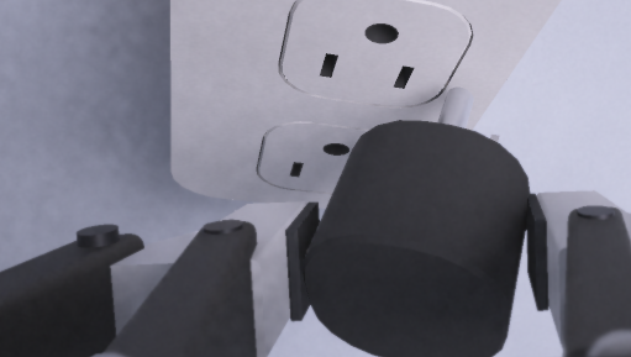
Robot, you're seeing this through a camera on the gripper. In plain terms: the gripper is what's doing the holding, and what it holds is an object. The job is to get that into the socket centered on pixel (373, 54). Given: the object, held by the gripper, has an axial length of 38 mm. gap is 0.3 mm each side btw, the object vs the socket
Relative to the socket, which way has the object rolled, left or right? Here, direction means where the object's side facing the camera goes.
Left

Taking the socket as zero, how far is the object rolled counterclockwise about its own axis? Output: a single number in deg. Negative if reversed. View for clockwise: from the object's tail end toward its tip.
+19.6

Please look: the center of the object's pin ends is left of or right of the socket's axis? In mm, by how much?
Right, 14.8 mm

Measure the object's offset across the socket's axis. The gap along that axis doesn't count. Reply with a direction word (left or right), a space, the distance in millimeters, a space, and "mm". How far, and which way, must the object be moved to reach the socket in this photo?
left 14.8 mm

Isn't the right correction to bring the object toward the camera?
Yes

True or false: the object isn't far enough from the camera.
False

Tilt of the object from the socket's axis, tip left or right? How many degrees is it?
Right, 14.1 degrees

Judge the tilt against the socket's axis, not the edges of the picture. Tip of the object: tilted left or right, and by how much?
Right by 14.1°

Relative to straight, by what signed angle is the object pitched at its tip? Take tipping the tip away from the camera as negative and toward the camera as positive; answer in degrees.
-14.8°

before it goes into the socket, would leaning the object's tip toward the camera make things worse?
no
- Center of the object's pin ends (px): (460, 120)
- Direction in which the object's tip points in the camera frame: [0.18, -0.65, 0.74]
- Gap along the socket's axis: 4.2 mm
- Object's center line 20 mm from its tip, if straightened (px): (464, 227)
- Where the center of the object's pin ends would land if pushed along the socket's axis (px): (460, 100)
